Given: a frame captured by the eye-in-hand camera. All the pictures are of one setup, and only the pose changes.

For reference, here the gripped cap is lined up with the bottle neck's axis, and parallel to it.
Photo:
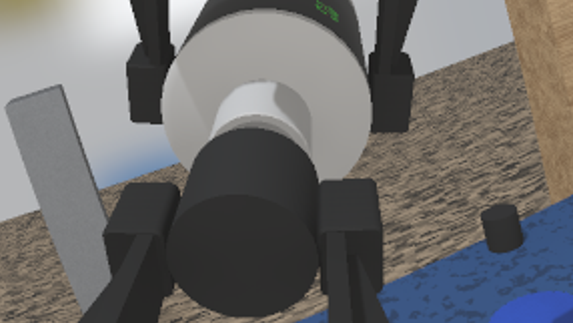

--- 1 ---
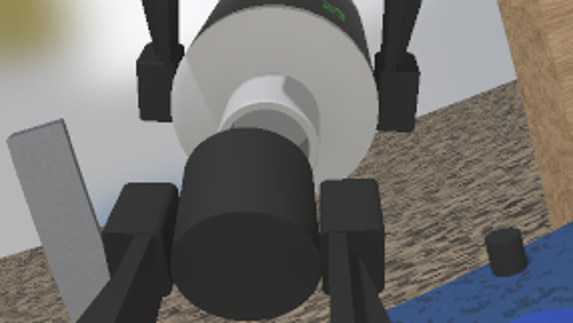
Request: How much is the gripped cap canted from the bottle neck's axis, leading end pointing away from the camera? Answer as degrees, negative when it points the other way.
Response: -9.2
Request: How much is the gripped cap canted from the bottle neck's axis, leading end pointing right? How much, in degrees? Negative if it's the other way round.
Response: -5.9
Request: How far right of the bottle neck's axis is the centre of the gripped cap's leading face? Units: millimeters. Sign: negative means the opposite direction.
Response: -2
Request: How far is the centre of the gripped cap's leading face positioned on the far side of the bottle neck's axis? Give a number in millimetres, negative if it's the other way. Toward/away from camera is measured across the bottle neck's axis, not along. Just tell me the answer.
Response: 1
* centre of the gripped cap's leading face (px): (248, 181)
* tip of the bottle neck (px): (266, 149)
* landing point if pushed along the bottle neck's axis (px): (254, 153)

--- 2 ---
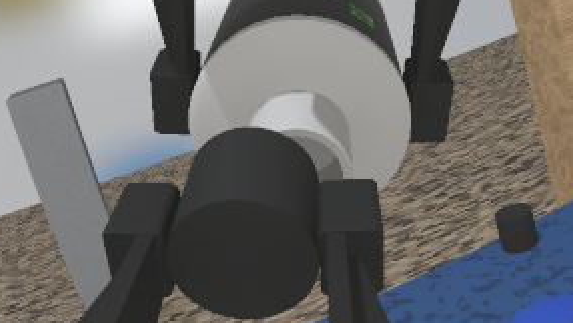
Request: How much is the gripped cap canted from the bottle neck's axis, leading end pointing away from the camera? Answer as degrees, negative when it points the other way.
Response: -1.6
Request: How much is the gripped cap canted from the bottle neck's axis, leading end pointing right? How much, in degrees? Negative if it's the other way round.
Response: -0.3
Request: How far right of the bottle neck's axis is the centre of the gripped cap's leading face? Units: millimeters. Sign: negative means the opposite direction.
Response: -7
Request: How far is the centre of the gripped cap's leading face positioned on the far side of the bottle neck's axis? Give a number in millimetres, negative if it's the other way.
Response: 1
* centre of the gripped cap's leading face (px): (253, 184)
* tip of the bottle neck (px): (296, 177)
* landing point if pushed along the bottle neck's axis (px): (254, 179)

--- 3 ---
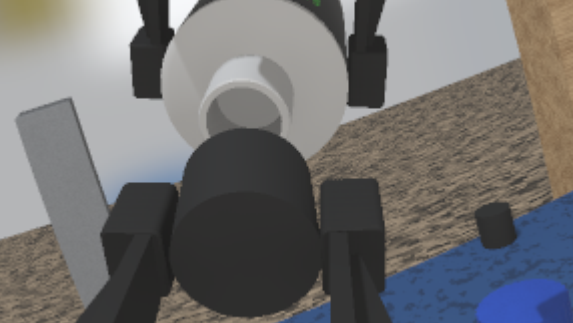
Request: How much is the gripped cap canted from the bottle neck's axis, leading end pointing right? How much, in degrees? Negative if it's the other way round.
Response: -5.3
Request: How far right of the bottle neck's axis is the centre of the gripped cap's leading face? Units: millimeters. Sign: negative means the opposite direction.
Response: 4
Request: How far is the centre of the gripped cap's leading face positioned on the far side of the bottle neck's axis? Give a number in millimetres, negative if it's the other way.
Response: -1
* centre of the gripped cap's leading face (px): (246, 186)
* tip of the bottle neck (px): (243, 123)
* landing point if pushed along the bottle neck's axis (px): (261, 122)

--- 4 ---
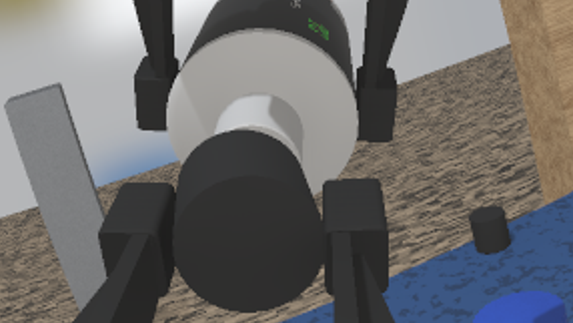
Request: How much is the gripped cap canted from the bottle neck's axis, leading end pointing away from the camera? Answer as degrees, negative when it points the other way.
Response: 9.5
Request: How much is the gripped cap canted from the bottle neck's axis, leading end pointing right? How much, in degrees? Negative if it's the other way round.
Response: -7.2
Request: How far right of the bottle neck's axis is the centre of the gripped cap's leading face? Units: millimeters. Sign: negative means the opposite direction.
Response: -2
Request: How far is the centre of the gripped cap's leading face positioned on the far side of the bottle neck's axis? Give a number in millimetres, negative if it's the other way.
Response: -7
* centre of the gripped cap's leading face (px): (241, 190)
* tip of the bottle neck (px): (253, 167)
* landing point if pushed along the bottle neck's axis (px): (252, 135)

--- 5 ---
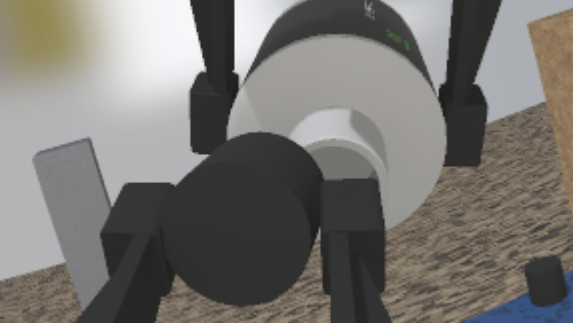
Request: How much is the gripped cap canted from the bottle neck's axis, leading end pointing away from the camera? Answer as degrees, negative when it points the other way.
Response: 8.5
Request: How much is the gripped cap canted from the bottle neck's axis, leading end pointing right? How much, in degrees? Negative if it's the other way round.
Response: 5.5
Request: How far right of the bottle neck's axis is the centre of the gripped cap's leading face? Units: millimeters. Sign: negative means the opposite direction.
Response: -12
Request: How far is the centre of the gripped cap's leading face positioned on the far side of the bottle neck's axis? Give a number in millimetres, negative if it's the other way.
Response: 2
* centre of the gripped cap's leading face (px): (262, 194)
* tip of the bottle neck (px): (334, 188)
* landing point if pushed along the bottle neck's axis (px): (264, 189)

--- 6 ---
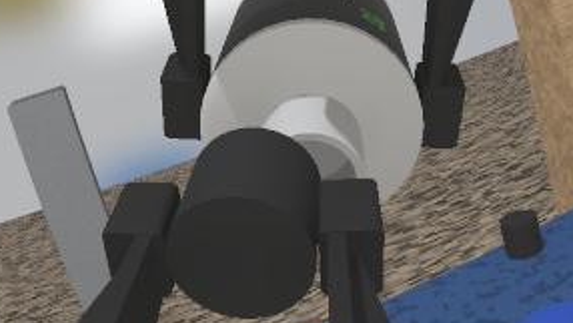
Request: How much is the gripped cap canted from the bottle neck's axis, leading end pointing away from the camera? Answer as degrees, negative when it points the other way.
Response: -1.2
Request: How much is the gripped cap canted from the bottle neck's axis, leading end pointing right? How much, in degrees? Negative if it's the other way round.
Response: 1.8
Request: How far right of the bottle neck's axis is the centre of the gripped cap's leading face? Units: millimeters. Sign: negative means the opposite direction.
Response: -9
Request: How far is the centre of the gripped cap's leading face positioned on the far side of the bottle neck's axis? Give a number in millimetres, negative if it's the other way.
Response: 1
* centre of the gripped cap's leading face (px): (256, 184)
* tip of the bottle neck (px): (310, 181)
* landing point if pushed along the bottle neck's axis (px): (256, 183)

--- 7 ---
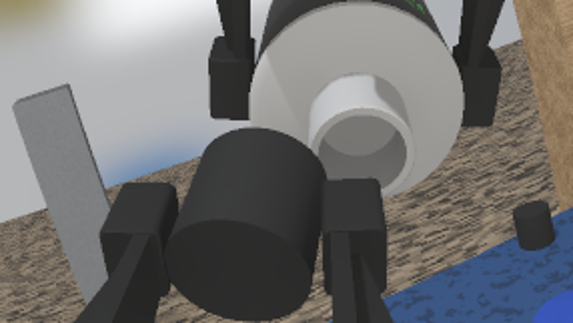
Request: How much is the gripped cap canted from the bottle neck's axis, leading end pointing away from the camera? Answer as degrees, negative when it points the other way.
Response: -11.2
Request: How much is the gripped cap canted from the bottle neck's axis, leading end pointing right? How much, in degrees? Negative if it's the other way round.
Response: 6.4
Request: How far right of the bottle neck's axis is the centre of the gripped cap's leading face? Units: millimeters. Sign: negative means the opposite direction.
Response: -18
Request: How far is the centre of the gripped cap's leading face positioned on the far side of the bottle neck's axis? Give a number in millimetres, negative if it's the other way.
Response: 1
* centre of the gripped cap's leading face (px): (262, 179)
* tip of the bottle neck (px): (362, 155)
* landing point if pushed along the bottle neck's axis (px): (265, 159)
